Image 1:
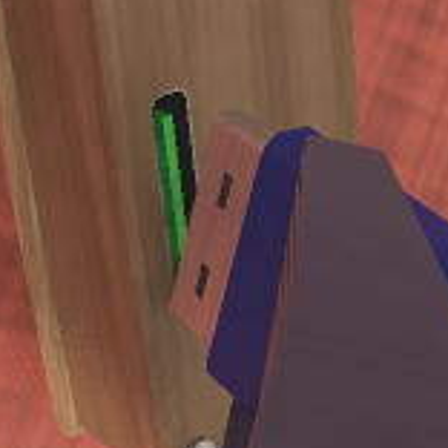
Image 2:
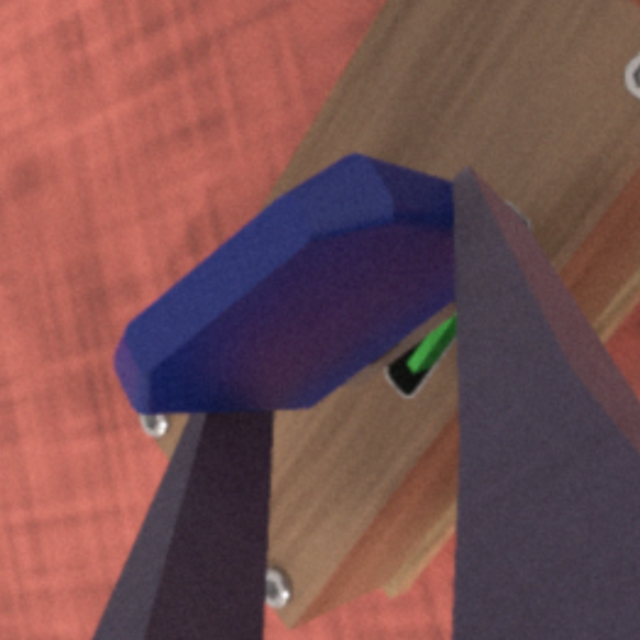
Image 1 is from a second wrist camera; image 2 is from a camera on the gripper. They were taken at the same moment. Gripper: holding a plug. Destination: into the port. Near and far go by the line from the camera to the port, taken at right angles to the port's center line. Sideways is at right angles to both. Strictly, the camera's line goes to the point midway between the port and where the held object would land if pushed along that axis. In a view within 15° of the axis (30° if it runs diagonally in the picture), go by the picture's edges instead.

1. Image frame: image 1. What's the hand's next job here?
Swing the plug's back end 11° toward the top of the picture and 9° toward the viewer, pivoting on its tip. Turn it 12° anticlockwise, as seen from its back end. Then guide it straight in.
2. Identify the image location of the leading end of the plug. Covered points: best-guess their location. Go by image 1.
[204, 214]
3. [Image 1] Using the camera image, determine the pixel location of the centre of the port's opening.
[181, 203]
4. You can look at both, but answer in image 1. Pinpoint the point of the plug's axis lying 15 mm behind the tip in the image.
[272, 268]
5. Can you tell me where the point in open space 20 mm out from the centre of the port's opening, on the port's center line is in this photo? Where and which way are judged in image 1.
[271, 245]
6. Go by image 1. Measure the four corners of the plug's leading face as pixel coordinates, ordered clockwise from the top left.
[214, 111], [244, 106], [195, 305], [166, 314]
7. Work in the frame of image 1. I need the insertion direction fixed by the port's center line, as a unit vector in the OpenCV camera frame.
[-0.66, -0.25, 0.71]
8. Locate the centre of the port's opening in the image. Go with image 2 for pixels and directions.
[454, 303]
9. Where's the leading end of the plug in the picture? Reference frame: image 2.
[432, 307]
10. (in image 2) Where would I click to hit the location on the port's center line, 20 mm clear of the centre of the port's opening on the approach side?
[368, 322]
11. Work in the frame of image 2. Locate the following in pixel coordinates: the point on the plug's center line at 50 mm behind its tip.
[228, 286]
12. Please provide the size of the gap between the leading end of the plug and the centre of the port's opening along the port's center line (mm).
5 mm
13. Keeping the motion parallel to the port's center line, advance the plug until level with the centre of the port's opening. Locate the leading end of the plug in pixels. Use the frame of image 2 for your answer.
[454, 302]
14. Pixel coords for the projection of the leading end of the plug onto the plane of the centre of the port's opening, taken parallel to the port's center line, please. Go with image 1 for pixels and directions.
[181, 203]
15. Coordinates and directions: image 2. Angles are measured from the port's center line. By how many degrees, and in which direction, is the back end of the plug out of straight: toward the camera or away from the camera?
12°, toward the camera
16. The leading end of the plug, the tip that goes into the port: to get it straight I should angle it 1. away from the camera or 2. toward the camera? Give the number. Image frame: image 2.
2
